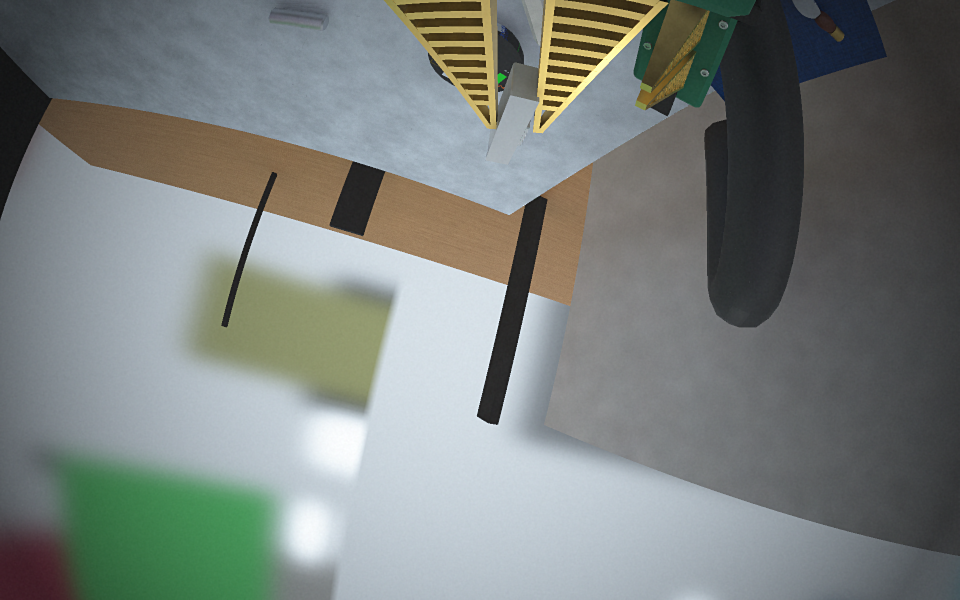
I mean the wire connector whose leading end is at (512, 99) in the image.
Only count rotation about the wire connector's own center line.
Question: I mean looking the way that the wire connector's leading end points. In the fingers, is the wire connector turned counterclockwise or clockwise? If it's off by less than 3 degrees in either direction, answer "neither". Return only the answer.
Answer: Clockwise
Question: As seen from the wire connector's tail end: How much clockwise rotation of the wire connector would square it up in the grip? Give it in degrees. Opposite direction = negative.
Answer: -13
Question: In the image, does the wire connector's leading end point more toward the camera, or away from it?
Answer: Away
